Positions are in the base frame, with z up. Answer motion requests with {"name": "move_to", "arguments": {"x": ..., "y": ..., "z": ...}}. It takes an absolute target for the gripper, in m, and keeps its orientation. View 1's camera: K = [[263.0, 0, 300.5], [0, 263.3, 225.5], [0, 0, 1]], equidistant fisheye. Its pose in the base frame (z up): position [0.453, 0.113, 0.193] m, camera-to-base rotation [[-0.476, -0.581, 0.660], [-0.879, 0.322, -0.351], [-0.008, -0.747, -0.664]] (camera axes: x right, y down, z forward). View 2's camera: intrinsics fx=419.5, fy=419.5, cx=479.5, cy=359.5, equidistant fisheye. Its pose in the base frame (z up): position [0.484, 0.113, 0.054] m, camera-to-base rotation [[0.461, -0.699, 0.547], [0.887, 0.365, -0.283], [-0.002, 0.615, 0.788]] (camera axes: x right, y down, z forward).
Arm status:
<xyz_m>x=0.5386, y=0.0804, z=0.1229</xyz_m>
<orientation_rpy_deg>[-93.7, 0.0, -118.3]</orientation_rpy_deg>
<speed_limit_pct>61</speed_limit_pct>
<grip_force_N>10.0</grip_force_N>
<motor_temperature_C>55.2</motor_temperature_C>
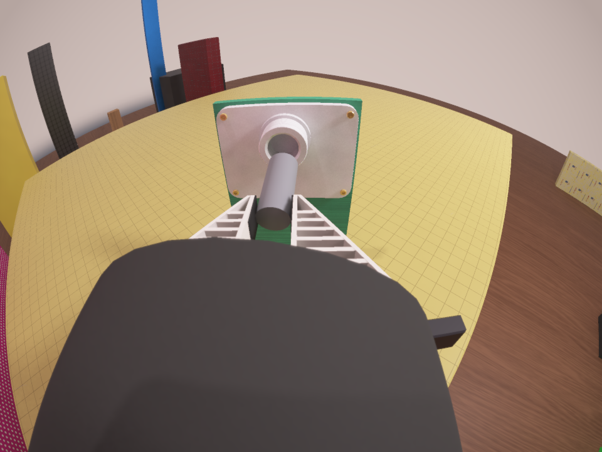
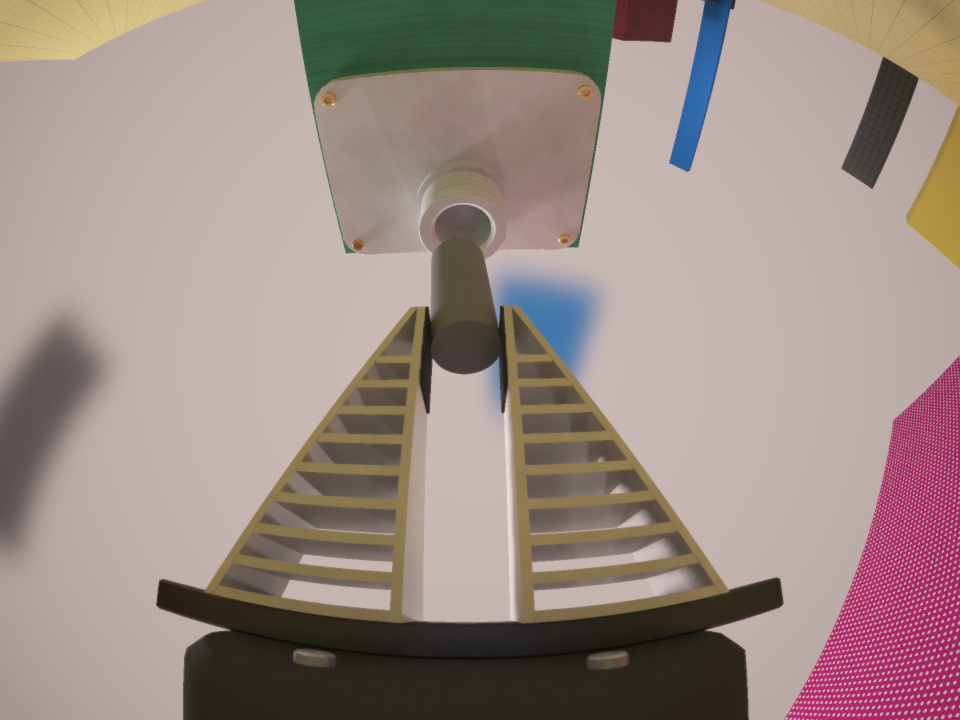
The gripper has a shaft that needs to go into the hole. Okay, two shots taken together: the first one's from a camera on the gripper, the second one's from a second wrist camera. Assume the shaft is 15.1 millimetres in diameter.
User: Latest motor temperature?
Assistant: 55.2 C
